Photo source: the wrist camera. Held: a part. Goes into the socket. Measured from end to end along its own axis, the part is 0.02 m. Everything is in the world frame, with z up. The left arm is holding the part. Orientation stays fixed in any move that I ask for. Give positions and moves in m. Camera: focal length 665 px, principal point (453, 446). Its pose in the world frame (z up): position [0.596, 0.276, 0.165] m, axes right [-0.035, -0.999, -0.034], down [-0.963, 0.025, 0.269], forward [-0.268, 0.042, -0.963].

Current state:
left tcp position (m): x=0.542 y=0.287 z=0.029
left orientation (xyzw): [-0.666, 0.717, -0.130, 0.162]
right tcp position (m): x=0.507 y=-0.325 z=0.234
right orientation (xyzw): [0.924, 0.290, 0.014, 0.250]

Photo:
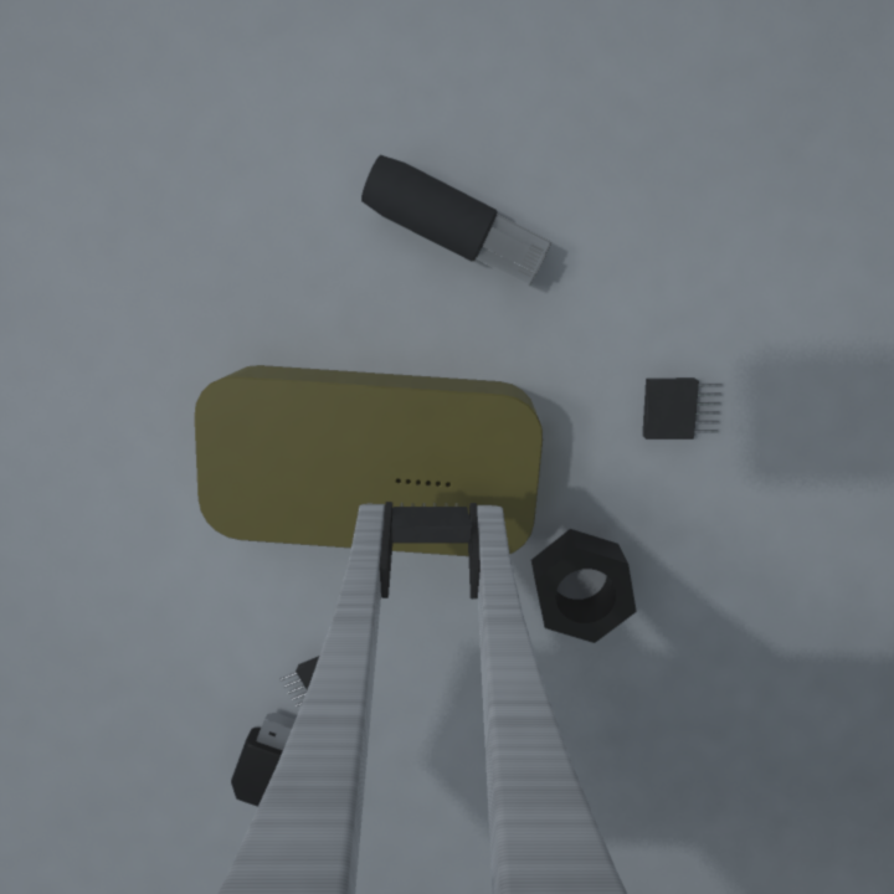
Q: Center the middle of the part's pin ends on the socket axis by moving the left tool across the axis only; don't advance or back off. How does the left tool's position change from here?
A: x=0.000 y=0.003 z=0.000
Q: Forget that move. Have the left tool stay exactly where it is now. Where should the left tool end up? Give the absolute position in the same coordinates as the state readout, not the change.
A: x=0.542 y=0.287 z=0.029
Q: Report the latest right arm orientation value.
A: [0.924, 0.290, 0.014, 0.250]
